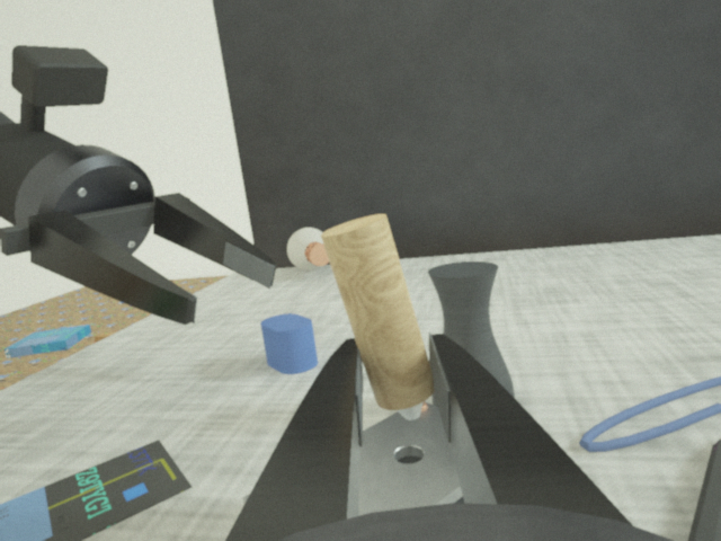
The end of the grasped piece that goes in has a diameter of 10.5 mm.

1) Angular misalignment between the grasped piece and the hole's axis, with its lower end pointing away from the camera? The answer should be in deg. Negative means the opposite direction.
2.3

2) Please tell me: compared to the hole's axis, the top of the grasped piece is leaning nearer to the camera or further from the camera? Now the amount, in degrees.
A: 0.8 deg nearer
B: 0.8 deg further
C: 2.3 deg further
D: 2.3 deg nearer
D

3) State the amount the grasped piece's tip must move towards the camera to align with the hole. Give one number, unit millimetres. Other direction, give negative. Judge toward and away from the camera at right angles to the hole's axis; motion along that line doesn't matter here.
-12.7

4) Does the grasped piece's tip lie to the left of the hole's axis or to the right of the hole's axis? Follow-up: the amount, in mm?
Right, 2.8 mm
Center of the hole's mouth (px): x=408, y=454
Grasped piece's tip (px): x=412, y=415
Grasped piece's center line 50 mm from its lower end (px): x=368, y=274
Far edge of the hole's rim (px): x=408, y=445
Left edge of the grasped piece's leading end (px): x=405, y=417
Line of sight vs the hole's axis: 56.7 deg
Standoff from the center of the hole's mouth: 22.4 mm
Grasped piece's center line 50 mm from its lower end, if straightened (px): x=396, y=267
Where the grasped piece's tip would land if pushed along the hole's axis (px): x=419, y=475
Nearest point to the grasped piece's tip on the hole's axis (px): x=402, y=397
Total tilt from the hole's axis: 10.3 deg
